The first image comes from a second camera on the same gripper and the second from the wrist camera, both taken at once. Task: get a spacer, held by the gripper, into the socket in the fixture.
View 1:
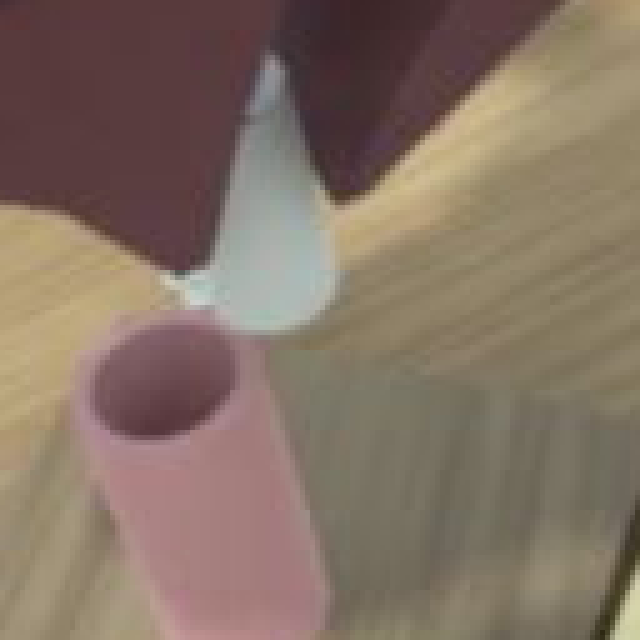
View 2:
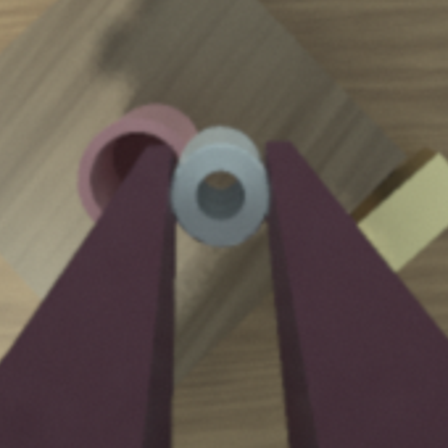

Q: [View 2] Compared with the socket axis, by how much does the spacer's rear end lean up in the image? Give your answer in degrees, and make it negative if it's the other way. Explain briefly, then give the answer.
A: Tip at [220, 168]
20 mm back along its center line: [220, 191]
If it were straight, that would be at [221, 192]
The difference has a component of 0.9 px up in the image
At about 8.73 px/mm, that's 0.9 / 8.73 = 0.1 mm
Its rear end leans asin(0.1 / 20) = 0° that way
Answer: 0
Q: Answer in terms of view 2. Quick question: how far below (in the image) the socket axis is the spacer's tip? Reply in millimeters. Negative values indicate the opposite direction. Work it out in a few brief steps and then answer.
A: Tip at [220, 168], socket at [136, 178]
Gap along the axis ≈ 3.3 mm
Pushed straight in, it lands at [220, 165]
Its miss has a component of 13.8 px up in the image
Scale that way ≈ 6.99 px/mm
Offset = 13.8 / 6.99 = 2.0 mm
Answer: -2.0
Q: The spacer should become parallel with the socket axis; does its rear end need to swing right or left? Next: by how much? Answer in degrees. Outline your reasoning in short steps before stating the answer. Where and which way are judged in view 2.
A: Tip at [220, 168]
20 mm back along its center line: [220, 191]
If it were straight, that would be at [221, 192]
The difference has a component of 0.6 px left
At about 8.55 px/mm, that's 0.6 / 8.55 = 0.1 mm
Its rear end leans asin(0.1 / 20) = 0° that way
Answer: 0 degrees
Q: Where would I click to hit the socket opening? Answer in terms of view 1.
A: [163, 378]
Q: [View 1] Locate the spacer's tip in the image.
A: [274, 286]
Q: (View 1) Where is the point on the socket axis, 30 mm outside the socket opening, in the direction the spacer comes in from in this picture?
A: [68, 116]
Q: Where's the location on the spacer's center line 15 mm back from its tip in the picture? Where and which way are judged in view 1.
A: [237, 158]
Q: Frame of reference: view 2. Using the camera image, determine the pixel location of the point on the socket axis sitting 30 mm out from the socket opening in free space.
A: [109, 222]
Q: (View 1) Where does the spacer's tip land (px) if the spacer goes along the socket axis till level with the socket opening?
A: [281, 311]
